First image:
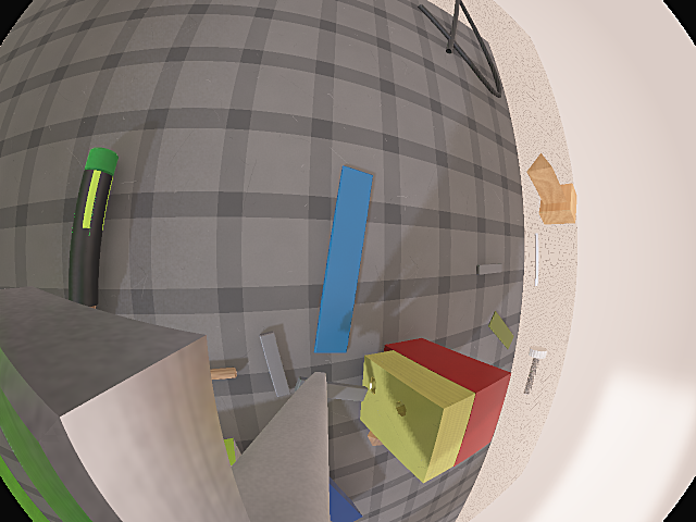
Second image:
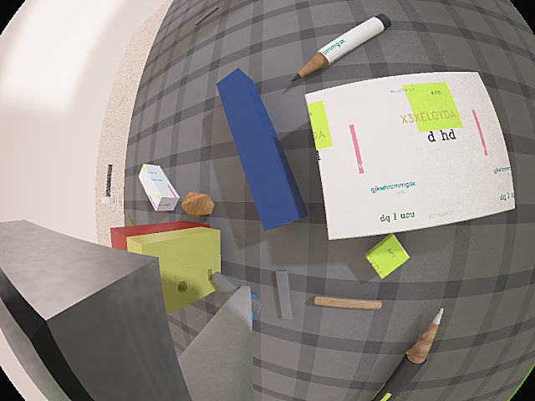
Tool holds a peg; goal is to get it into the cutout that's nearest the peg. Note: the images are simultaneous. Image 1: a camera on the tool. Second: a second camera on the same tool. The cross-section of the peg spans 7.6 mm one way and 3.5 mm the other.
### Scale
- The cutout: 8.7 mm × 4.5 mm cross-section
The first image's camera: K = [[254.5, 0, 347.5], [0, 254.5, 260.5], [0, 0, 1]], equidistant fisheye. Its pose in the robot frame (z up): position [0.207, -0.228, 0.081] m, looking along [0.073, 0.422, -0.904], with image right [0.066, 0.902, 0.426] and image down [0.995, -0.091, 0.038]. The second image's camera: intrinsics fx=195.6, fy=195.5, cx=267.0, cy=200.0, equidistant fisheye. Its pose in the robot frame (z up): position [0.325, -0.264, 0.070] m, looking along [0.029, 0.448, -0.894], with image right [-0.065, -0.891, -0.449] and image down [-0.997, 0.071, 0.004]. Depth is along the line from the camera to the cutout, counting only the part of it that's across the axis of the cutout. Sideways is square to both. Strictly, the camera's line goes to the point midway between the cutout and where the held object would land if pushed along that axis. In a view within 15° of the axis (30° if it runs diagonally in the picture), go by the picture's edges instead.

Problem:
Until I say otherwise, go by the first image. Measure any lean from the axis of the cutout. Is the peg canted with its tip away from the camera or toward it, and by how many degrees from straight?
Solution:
Tip away from the camera, 12°

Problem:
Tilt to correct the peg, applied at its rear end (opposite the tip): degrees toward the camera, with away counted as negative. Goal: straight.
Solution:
-12°

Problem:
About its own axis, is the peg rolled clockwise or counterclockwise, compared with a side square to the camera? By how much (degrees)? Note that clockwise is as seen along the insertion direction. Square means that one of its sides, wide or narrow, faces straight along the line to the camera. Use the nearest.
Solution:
Can't tell exactly from this view: somewhere between 46° clockwise and 10° clockwise. A closer look or another angle would help.

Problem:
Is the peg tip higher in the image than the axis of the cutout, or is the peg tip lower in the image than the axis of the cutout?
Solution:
lower

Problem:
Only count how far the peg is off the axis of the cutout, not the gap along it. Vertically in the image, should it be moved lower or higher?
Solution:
Higher

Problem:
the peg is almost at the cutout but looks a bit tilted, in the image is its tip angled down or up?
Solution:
its tip is angled down.

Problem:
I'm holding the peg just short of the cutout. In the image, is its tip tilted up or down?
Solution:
Down
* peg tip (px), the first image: (364, 393)
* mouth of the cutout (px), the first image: (372, 385)
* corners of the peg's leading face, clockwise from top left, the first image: (365, 386), (368, 389), (363, 400), (361, 398)
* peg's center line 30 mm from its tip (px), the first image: (310, 387)
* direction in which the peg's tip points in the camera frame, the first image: [0.84, 0.35, 0.42]
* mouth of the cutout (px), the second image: (210, 275)
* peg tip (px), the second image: (214, 276)
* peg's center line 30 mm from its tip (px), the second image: (252, 302)
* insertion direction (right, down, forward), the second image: [-0.89, -0.05, 0.45]
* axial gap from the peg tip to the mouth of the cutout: 6.2 mm
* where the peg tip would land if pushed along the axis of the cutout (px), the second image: (207, 273)
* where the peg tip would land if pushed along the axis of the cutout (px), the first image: (375, 391)

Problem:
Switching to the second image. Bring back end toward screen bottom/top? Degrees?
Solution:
Toward screen top, 17°

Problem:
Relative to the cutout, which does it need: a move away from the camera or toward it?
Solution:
away
